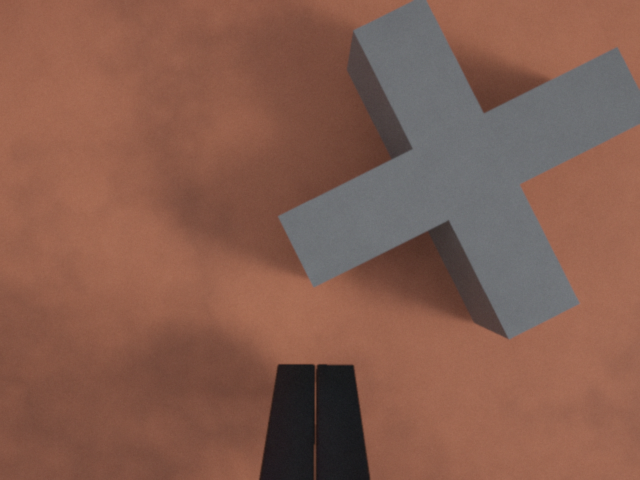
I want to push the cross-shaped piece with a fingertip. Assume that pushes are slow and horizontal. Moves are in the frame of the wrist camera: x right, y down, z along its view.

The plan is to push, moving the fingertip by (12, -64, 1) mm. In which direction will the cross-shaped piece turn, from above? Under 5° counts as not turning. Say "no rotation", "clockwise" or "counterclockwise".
clockwise

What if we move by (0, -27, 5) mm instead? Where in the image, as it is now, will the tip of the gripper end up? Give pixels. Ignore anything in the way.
(315, 282)

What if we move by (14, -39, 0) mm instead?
(377, 229)
